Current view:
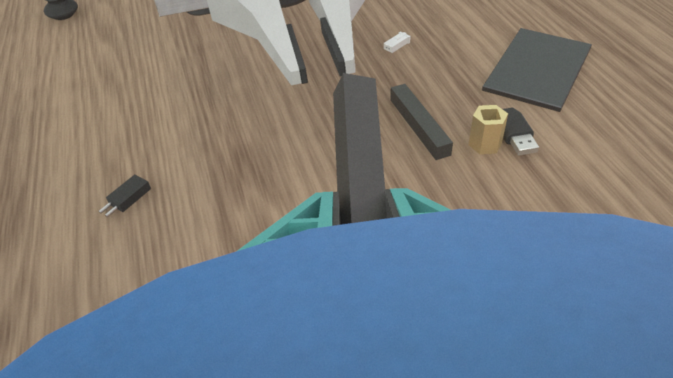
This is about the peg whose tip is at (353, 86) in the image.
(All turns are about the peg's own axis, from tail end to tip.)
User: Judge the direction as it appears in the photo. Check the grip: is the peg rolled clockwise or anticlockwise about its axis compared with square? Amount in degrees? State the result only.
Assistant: clockwise, 19°
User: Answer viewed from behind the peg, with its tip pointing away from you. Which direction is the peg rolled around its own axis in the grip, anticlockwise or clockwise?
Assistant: clockwise
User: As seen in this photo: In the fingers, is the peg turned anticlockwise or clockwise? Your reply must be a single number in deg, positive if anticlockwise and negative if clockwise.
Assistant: -19
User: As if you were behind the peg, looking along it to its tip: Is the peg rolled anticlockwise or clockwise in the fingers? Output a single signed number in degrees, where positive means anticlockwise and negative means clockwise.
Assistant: -19
